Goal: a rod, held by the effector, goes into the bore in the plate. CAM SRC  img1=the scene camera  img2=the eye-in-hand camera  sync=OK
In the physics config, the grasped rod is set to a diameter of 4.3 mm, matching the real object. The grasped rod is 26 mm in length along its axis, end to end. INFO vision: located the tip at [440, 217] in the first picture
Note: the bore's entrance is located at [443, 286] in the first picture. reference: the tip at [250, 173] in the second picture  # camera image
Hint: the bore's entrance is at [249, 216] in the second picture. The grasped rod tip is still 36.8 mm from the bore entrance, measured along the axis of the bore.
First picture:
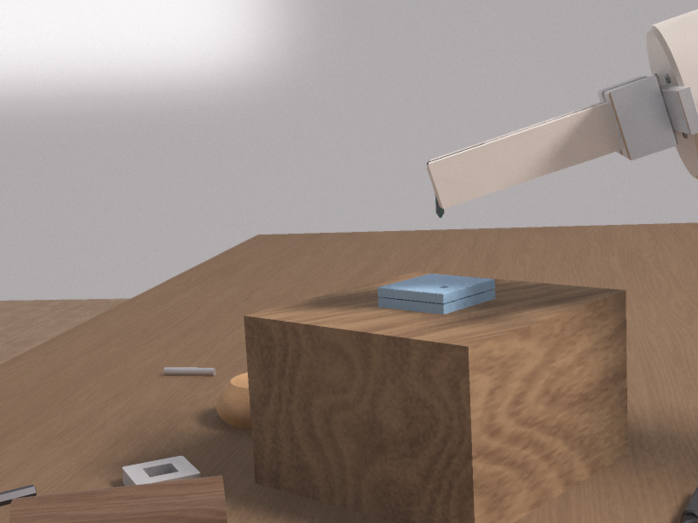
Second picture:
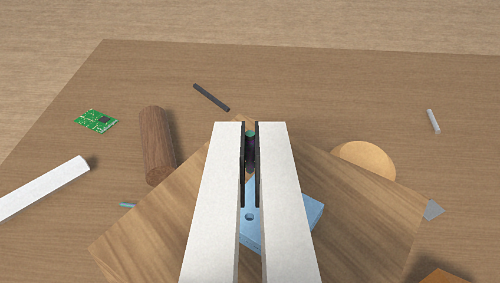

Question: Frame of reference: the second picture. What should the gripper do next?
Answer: It's lined up and straight, so slide it straight in.
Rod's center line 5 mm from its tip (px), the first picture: [439, 208]
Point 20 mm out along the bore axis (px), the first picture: [441, 249]
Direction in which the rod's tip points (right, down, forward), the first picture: [0.06, 0.98, 0.16]
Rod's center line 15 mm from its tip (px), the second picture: [250, 151]
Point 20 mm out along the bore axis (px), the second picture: [249, 194]
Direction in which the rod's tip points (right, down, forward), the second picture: [0.00, 0.73, 0.68]
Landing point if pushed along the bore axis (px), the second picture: [249, 216]
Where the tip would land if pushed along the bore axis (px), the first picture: [443, 287]
